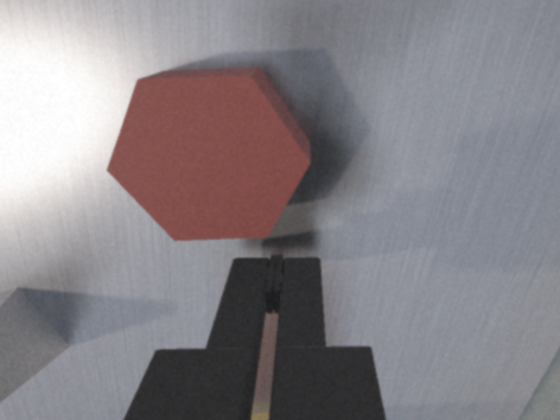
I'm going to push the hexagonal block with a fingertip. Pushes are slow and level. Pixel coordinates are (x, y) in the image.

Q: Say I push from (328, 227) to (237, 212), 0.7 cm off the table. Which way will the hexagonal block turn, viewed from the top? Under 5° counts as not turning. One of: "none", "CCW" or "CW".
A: CW
